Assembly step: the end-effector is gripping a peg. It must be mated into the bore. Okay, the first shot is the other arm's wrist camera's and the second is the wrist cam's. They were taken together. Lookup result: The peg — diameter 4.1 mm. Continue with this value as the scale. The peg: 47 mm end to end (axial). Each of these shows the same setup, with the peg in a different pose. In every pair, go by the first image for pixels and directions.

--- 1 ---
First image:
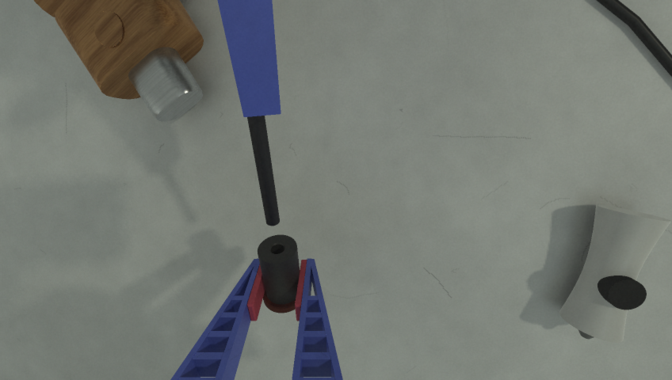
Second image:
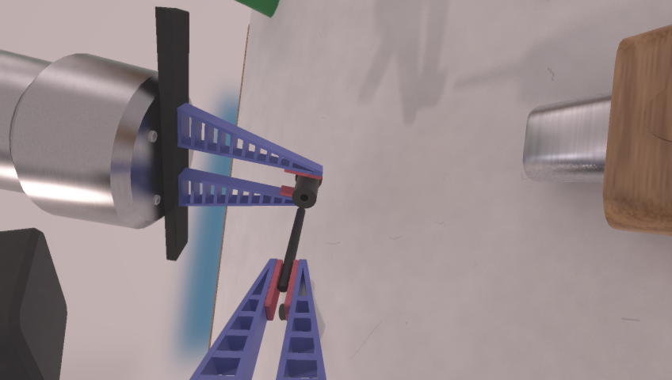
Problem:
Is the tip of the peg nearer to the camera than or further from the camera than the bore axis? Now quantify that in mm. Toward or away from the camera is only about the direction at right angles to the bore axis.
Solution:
0.0 mm

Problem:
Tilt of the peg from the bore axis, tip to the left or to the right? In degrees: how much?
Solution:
0°

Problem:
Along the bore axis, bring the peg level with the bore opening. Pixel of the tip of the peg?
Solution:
(277, 248)

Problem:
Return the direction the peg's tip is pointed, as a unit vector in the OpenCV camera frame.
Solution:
[0.00, 0.83, 0.56]

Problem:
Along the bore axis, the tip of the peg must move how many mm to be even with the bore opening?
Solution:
10.9 mm

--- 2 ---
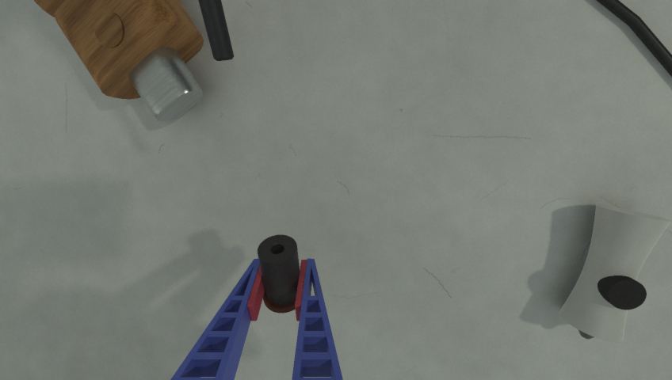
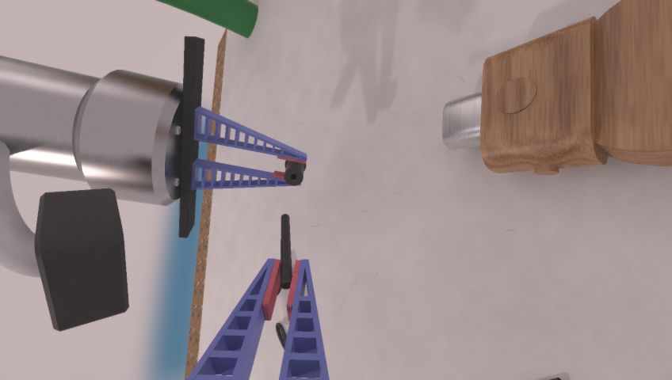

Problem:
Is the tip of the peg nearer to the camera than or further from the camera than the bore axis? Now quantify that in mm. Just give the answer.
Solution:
0.0 mm

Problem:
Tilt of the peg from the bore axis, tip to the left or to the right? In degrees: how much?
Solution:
3° right

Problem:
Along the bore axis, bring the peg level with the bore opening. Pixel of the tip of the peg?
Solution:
(263, 251)

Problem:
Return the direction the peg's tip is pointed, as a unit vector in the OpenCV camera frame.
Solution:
[0.08, 0.87, 0.49]

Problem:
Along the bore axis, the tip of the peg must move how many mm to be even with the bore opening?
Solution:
56.5 mm

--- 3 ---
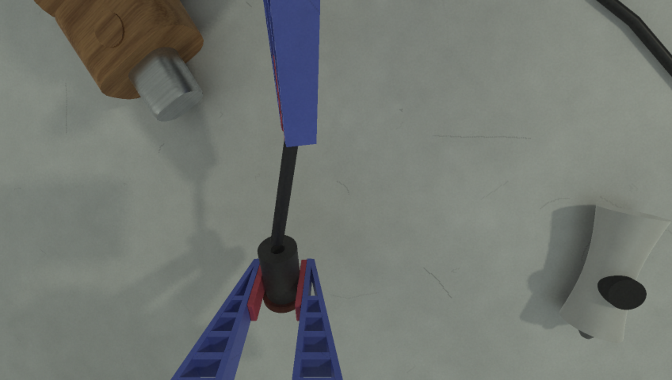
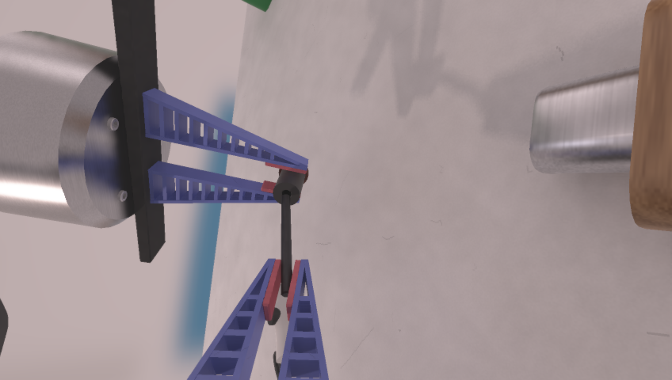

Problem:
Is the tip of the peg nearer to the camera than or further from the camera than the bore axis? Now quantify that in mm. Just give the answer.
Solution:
0.1 mm further

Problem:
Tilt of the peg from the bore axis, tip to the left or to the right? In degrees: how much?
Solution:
14° left

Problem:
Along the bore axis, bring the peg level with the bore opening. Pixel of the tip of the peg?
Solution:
(277, 248)

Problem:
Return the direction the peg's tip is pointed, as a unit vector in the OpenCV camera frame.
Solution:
[-0.20, 0.91, 0.36]

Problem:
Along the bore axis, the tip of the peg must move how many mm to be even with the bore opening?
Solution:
2.0 mm

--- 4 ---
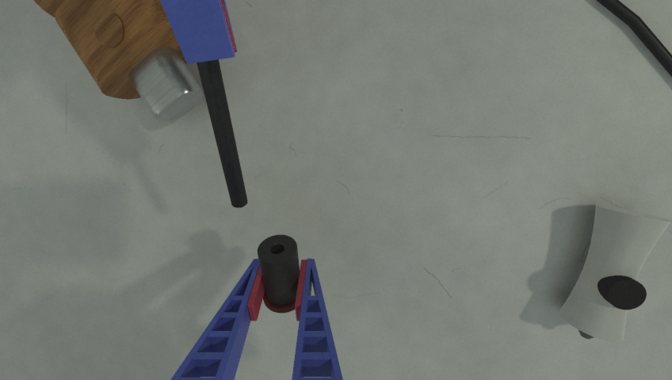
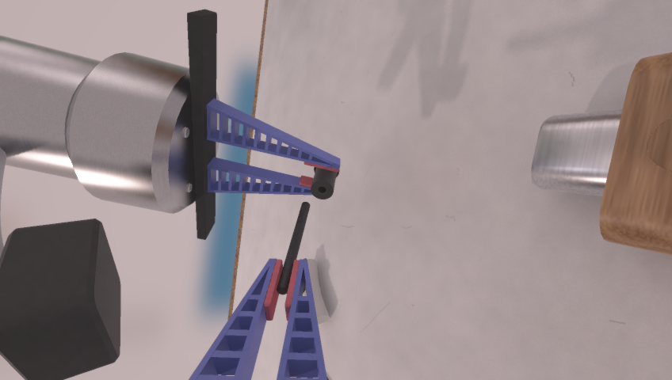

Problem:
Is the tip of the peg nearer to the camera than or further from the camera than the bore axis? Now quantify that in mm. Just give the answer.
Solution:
3.8 mm nearer

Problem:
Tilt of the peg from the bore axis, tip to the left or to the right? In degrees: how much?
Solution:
0°

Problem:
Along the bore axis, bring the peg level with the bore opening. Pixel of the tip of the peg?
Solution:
(253, 262)

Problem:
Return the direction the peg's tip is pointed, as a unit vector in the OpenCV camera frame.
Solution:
[-0.01, 0.83, 0.56]

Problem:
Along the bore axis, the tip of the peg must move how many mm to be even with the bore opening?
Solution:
22.4 mm
